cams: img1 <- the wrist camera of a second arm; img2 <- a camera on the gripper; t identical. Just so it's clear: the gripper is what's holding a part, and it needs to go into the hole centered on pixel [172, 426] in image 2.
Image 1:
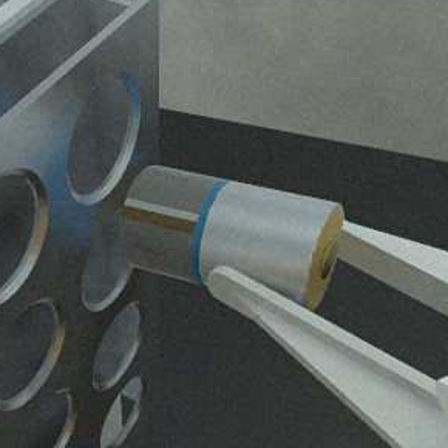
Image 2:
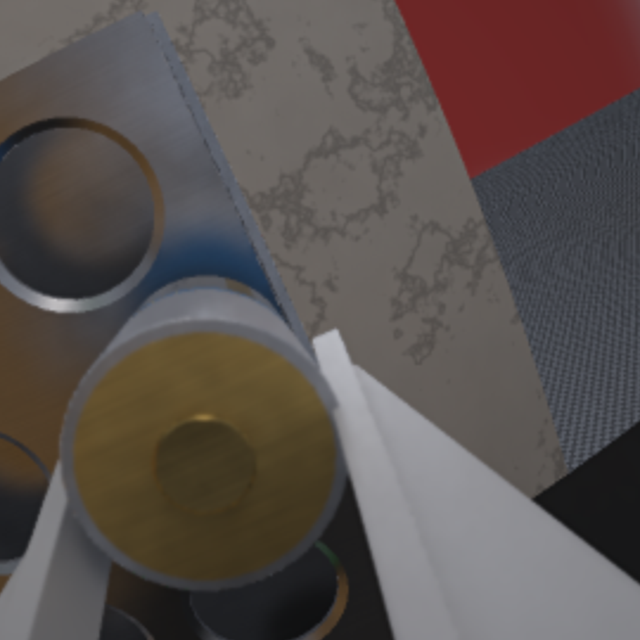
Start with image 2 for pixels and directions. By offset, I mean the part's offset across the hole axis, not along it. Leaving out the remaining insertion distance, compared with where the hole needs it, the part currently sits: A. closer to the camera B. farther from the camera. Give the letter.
A

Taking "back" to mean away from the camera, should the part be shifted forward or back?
back

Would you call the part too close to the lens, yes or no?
Yes

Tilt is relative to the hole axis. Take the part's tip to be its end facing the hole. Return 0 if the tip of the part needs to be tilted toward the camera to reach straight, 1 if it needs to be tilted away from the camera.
0

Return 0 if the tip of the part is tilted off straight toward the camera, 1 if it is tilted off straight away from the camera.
1

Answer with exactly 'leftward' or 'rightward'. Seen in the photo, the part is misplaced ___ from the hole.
rightward
